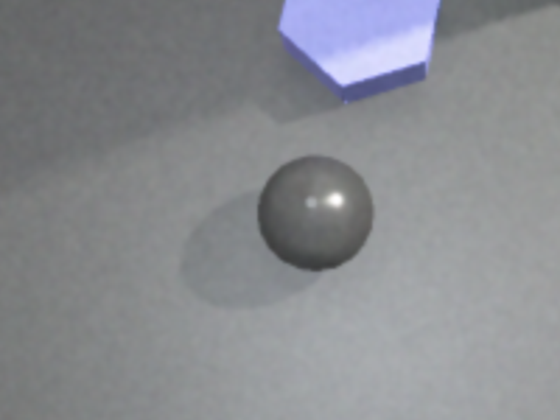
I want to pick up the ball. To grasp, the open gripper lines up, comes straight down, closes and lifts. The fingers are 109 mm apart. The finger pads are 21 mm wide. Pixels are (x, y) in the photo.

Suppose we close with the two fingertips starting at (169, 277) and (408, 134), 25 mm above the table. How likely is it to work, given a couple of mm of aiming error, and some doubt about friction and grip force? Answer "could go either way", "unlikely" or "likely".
likely
